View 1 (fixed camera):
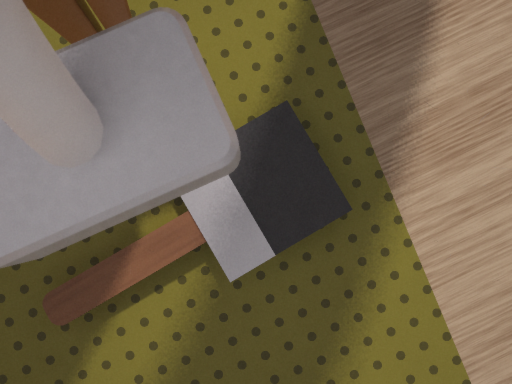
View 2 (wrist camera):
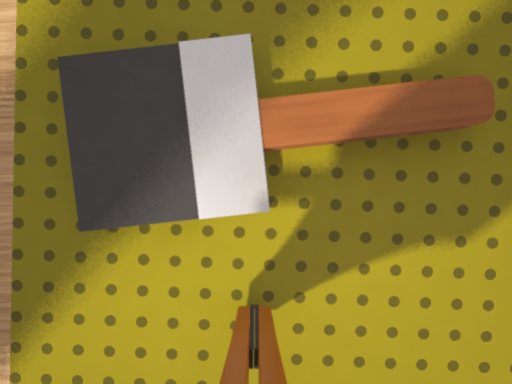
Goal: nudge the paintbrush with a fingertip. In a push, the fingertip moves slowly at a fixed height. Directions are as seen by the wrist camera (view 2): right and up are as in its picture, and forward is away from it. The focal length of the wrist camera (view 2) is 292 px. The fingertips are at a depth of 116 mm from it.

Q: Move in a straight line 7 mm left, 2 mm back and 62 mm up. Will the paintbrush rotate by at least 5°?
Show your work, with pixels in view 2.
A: The push goes from [254, 313] to [236, 157].
In view 2, it goes mostly up.
The center of mass is at [232, 129].
The push's line passes through the center of mass.
Pushing up, through the center of mass, slides it with almost no turn.
Answer: No
